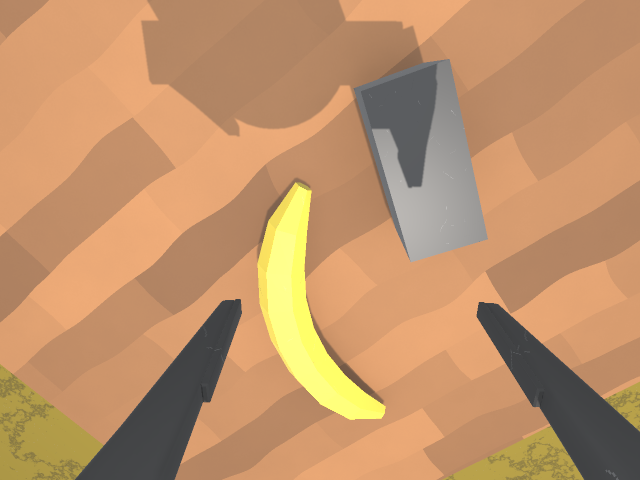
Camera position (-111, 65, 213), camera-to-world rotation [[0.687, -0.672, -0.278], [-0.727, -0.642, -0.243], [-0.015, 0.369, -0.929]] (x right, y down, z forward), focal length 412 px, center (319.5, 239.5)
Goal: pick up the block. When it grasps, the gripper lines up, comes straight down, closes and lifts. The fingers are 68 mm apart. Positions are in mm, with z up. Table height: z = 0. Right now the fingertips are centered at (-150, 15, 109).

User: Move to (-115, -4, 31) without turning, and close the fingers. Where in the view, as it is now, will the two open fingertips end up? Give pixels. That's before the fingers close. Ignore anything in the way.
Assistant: (356, 194) and (506, 195)

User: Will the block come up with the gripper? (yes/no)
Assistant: yes

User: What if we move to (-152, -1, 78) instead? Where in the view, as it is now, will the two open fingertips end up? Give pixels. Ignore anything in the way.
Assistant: (287, 294) and (471, 296)

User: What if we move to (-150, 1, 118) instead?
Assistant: (276, 354) and (522, 357)

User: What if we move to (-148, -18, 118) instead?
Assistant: (326, 389) and (564, 392)

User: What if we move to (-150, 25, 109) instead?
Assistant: (215, 285) and (455, 288)

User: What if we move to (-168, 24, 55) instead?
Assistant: (222, 255) and (384, 257)

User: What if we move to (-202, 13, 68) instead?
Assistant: (185, 336) and (347, 338)

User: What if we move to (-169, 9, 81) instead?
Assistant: (235, 310) and (419, 313)

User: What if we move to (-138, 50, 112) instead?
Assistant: (164, 203) and (430, 205)
